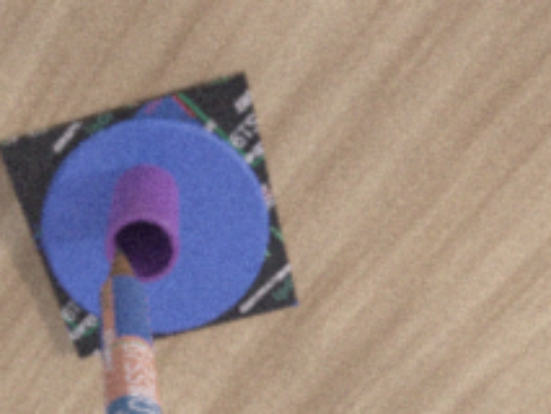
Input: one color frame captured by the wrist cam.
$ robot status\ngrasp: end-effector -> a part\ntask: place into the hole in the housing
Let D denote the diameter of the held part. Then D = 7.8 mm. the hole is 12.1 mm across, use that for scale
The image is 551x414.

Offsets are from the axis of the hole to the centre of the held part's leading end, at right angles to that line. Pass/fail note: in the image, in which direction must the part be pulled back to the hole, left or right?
Right
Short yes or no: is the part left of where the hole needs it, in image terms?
Yes
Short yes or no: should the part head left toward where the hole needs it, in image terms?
No
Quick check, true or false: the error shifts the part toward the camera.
True
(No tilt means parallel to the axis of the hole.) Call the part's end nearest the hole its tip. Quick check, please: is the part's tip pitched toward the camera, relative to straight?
Yes
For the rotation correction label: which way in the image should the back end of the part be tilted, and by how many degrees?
Left, 6°
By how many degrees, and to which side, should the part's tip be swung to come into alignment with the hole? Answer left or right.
6 degrees, right
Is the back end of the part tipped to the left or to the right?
right
